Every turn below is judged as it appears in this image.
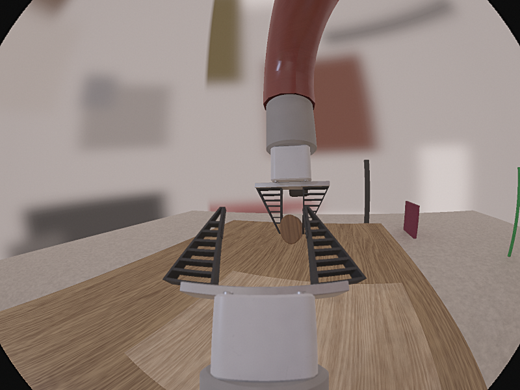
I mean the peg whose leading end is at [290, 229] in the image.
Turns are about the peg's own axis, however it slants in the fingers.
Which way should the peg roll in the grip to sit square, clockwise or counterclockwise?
clockwise

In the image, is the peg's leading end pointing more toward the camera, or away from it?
toward
